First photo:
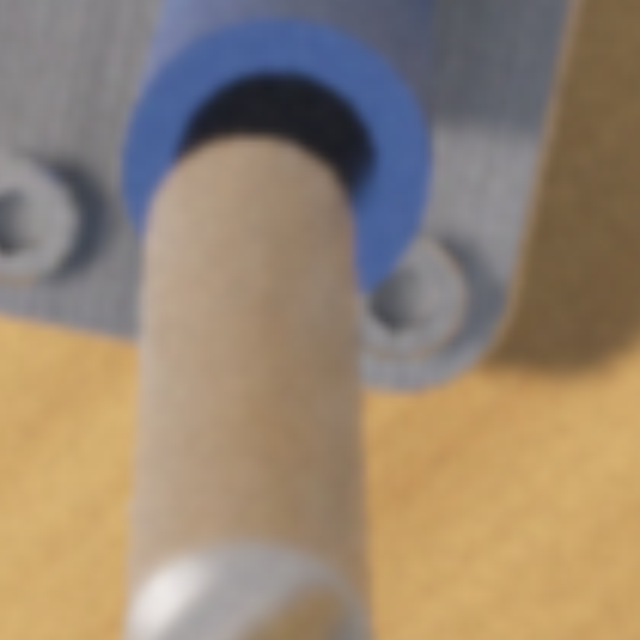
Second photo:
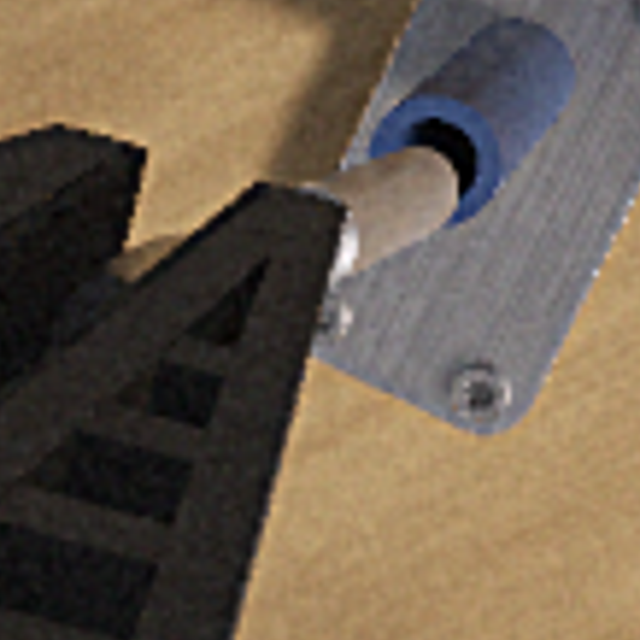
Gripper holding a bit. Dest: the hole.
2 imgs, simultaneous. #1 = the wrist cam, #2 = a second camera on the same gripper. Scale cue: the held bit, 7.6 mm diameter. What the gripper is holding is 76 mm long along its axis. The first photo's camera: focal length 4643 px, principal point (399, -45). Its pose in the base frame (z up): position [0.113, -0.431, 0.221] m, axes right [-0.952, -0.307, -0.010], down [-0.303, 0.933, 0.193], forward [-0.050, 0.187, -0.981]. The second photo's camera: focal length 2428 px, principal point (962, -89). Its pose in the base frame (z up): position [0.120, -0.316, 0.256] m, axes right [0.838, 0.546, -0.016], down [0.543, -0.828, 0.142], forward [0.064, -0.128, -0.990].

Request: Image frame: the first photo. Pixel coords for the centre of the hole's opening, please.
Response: (276, 169)
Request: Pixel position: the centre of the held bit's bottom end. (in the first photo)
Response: (250, 227)
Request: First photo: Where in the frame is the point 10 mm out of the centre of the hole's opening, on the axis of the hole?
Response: (266, 233)
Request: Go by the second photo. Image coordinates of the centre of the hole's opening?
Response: (434, 162)
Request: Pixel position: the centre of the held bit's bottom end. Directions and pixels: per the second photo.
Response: (416, 190)
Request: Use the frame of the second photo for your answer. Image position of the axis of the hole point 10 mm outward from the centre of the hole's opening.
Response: (407, 190)
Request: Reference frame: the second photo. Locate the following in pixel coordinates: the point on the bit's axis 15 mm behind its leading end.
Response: (371, 210)
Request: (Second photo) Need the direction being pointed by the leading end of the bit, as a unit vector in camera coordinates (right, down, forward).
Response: [0.02, 0.01, 1.00]
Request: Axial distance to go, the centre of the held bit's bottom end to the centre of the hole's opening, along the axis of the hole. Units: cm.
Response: 0.91 cm
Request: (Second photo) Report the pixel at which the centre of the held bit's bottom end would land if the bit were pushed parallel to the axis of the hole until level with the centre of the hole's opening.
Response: (441, 164)
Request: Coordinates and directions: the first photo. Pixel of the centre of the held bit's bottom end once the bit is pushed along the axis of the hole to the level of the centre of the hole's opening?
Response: (260, 168)
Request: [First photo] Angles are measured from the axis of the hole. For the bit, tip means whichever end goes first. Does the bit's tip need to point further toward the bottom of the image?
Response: Yes
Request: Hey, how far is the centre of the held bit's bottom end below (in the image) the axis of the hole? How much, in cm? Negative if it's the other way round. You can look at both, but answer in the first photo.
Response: 0.00
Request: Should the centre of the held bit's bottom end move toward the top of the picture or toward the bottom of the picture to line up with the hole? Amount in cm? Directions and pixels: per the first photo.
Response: 0.00 cm
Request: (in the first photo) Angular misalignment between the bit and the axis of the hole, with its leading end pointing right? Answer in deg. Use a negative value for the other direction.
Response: -2
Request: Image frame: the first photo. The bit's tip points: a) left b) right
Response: a
